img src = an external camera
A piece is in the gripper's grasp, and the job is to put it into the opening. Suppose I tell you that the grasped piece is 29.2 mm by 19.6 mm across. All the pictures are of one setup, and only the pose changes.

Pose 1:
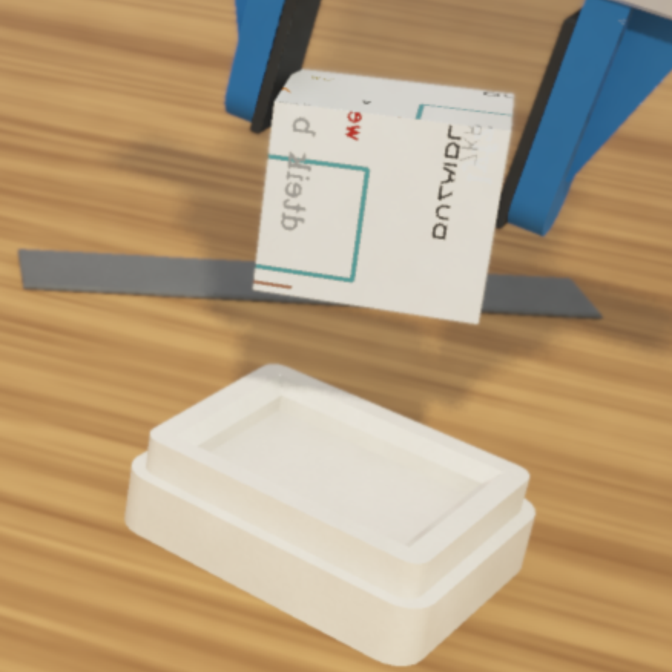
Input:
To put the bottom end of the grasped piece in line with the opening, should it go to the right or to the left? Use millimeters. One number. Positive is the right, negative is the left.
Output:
0

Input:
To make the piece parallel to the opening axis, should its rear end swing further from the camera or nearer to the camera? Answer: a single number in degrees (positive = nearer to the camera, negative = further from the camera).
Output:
+3

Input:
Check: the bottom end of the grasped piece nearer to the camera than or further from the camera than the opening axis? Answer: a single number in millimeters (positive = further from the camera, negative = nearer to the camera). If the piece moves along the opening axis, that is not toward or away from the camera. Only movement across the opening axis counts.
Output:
-1

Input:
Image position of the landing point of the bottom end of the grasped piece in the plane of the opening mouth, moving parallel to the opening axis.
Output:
(336, 455)

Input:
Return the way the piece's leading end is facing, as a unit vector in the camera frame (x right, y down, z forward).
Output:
[-0.05, 0.93, 0.37]

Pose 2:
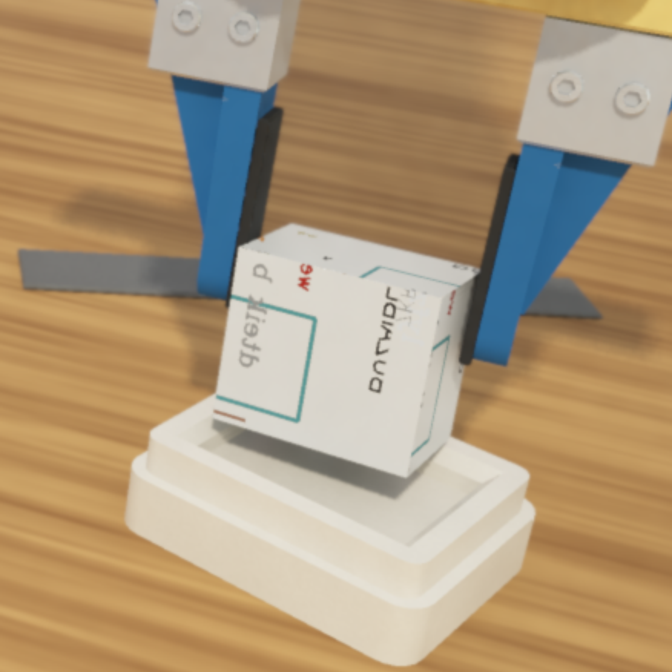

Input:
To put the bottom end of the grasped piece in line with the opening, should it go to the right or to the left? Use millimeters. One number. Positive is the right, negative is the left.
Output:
+2

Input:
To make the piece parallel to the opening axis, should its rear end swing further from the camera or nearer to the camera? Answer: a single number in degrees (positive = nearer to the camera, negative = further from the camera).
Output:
+8

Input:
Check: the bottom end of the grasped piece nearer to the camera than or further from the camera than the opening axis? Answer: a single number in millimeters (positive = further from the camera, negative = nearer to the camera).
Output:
+3

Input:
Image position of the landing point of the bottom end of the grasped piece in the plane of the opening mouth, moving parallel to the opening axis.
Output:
(328, 441)

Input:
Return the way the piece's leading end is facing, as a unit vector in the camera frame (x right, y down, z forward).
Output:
[-0.10, 0.95, 0.30]

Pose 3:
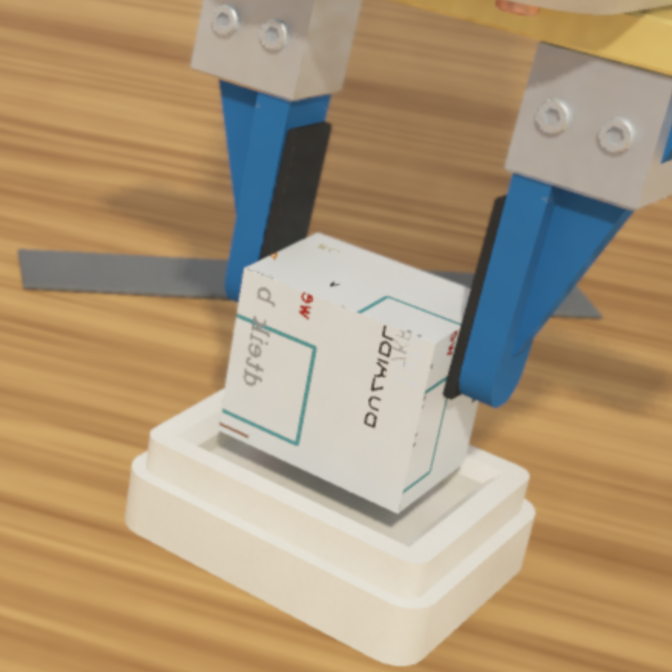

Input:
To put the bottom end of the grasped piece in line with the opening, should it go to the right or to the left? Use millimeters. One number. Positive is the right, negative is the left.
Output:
0

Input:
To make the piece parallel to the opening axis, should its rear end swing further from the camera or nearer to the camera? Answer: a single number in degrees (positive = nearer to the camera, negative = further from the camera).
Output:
0

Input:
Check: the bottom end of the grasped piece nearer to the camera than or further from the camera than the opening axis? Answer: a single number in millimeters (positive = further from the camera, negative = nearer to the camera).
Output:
0

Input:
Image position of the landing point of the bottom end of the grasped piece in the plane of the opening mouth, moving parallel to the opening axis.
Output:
(338, 453)

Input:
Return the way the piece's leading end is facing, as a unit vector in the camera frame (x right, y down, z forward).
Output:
[-0.08, 0.90, 0.43]

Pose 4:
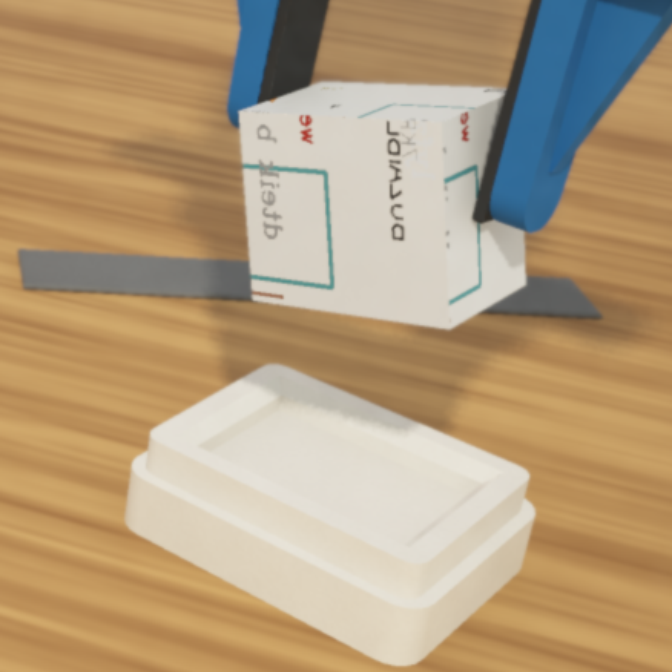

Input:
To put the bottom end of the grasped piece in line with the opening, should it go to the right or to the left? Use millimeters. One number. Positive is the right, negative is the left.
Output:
-2

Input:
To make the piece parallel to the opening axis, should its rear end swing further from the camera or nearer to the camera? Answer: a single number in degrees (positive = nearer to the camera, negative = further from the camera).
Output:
+6

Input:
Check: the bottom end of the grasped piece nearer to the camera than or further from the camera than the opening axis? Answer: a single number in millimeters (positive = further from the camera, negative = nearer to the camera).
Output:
-8

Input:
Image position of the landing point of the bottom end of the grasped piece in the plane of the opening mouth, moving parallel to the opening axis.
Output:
(348, 482)

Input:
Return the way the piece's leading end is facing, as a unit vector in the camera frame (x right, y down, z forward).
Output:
[0.12, 0.95, 0.28]

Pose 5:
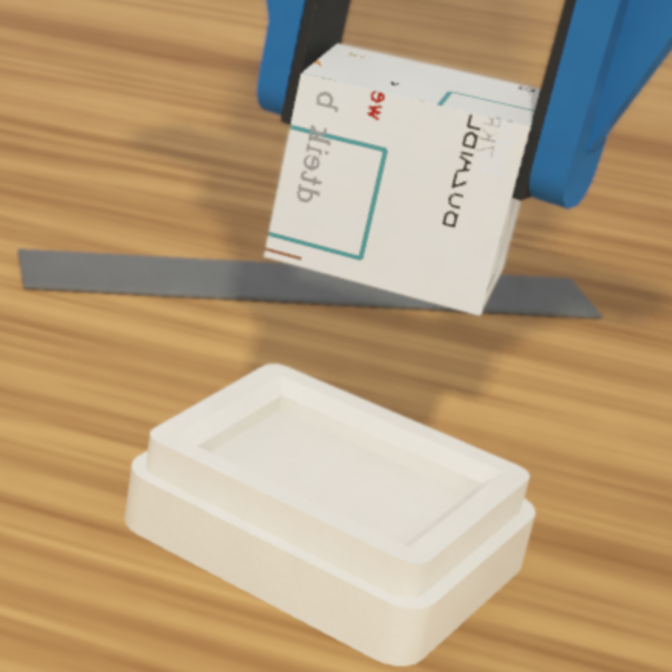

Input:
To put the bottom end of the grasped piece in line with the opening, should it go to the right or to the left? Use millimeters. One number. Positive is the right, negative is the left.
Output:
-1

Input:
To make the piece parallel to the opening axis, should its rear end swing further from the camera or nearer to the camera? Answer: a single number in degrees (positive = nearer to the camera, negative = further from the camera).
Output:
+2

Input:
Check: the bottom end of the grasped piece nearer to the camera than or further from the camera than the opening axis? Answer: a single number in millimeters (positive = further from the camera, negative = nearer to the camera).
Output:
+3

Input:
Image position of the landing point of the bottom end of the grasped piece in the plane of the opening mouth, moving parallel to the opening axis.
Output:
(348, 447)

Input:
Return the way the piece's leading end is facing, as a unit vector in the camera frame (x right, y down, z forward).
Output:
[-0.12, 0.91, 0.41]

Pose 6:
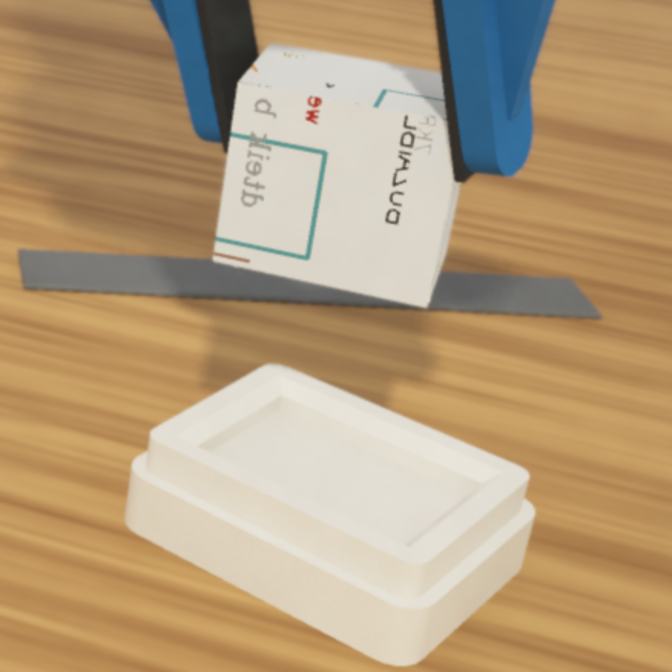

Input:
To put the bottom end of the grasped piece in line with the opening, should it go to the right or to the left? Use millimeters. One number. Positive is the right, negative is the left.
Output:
+6

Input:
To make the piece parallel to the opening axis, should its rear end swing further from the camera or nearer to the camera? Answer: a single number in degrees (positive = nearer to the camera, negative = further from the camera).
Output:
-1

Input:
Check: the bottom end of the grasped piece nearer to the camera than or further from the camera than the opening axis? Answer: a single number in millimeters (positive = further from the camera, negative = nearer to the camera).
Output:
+4

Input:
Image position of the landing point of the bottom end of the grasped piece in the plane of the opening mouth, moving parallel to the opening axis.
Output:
(298, 431)

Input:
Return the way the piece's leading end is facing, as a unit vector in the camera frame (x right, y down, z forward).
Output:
[-0.07, 0.90, 0.44]

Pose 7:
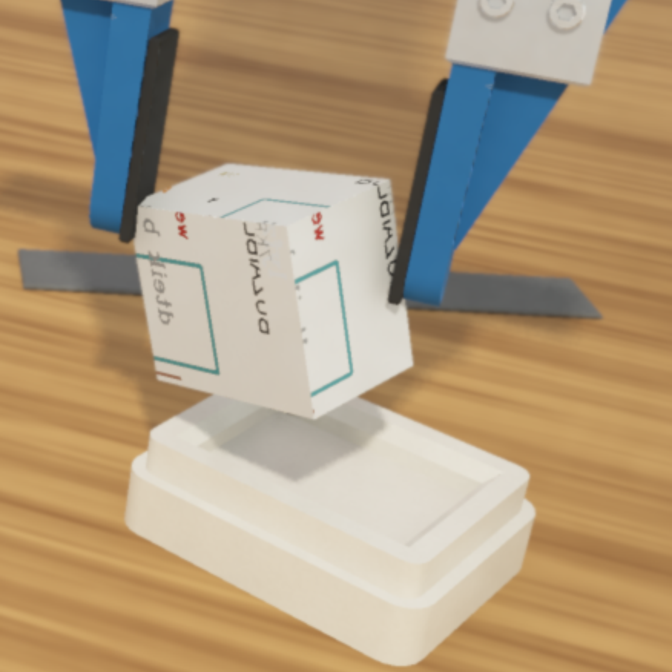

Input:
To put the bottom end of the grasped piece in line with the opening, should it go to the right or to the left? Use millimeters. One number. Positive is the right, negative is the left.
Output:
+10

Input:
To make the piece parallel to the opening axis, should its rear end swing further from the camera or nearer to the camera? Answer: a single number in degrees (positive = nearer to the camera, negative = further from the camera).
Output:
+4

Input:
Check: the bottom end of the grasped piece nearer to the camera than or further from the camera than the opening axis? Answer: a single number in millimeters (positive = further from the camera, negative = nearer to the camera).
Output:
-8

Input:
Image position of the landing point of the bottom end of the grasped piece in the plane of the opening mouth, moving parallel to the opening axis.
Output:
(264, 469)

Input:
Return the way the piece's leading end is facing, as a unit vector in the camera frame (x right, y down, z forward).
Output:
[0.19, 0.94, 0.30]

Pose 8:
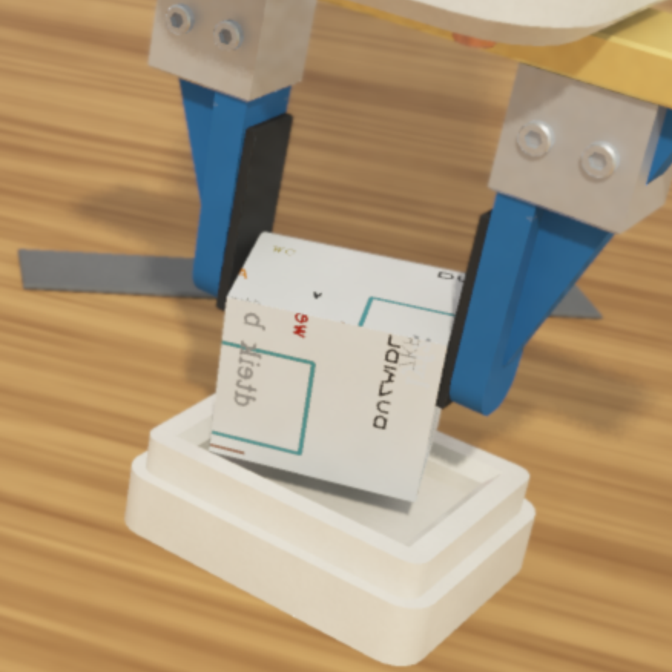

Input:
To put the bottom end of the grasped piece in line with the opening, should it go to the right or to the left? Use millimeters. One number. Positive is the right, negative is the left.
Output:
+2

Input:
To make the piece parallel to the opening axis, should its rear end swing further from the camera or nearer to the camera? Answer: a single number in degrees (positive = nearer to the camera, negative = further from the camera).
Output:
-7

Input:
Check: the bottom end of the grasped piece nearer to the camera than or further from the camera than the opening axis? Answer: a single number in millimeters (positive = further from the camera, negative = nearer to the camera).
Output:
+1

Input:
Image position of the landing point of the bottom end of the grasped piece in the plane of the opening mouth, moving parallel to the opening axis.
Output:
(323, 446)

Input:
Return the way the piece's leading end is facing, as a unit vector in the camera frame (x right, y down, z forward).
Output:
[-0.02, 0.85, 0.52]
